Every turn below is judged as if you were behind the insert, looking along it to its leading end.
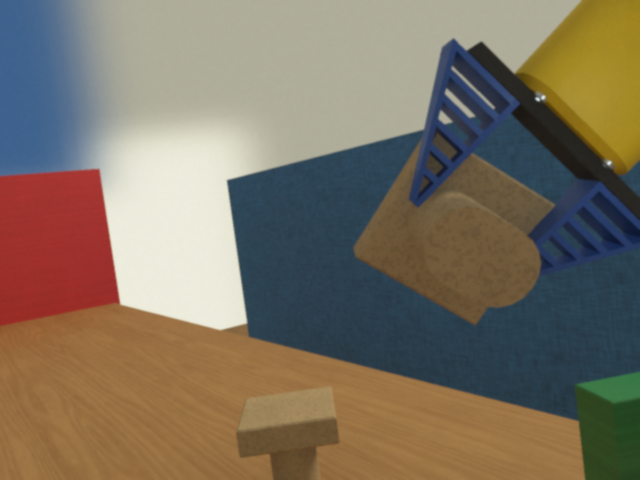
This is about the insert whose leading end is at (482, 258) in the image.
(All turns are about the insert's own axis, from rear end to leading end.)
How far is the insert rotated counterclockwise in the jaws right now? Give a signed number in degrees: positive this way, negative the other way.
-11
